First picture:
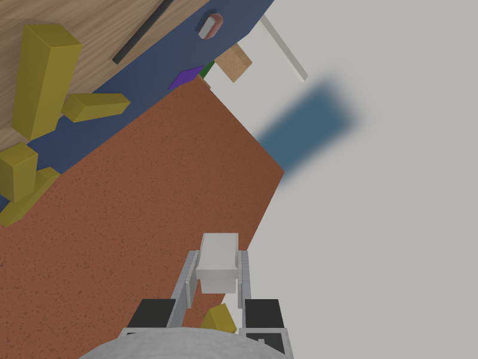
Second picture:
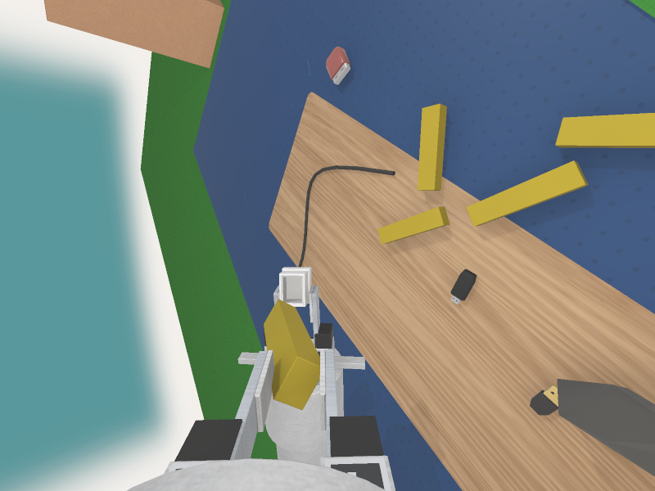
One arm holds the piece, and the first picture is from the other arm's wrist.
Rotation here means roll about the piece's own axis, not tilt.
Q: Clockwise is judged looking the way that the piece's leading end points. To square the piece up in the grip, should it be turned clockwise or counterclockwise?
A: counterclockwise
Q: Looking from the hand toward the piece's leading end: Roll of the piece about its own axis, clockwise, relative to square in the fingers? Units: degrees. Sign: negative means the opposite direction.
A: 32
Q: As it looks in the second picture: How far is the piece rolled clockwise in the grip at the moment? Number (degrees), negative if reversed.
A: 32
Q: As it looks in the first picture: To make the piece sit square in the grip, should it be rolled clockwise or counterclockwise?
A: clockwise
